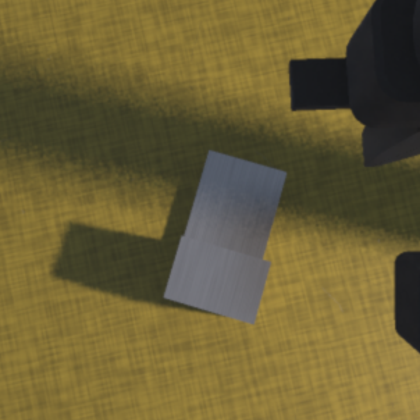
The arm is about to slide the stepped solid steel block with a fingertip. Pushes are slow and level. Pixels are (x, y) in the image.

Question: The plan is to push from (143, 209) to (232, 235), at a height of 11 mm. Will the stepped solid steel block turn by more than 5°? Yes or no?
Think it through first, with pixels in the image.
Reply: In the image, it goes mostly right.
The center of mass is at (220, 261).
The push's line passes above the center of mass.
Pushing right, above the center of mass, turns it clockwise.
Answer: Yes
